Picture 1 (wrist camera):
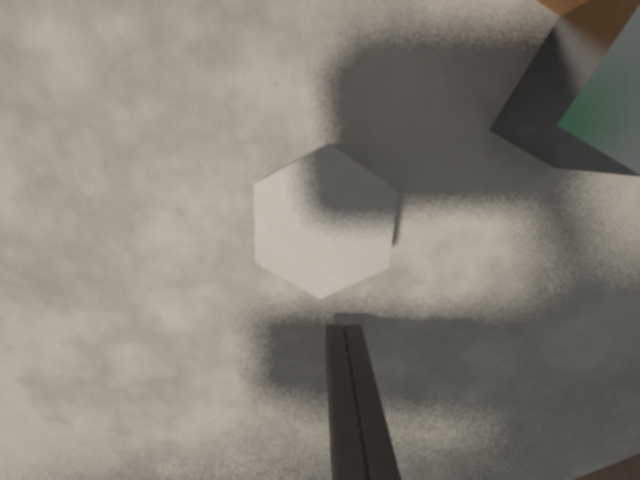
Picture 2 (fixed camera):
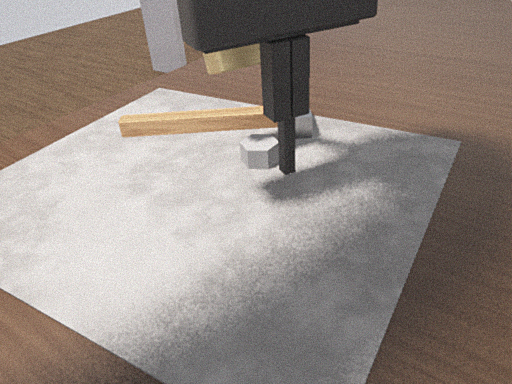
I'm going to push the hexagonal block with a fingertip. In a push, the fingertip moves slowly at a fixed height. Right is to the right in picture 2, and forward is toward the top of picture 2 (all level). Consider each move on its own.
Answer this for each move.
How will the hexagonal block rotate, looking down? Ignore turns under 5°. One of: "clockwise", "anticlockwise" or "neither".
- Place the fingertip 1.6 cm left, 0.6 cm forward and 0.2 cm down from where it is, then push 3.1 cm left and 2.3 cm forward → clockwise
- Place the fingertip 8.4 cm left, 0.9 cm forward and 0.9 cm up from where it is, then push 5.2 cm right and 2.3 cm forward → neither
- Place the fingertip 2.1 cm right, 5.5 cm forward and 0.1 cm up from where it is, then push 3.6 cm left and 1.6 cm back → neither
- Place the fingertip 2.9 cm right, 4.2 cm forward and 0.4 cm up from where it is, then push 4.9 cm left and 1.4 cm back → clockwise
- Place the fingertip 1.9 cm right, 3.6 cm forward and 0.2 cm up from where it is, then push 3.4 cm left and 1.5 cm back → clockwise
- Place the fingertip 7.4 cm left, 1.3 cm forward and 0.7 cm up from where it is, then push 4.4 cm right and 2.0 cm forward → neither
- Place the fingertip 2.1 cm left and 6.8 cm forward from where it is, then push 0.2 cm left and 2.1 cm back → neither
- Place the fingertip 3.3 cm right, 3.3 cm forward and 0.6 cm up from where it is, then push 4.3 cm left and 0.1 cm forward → neither
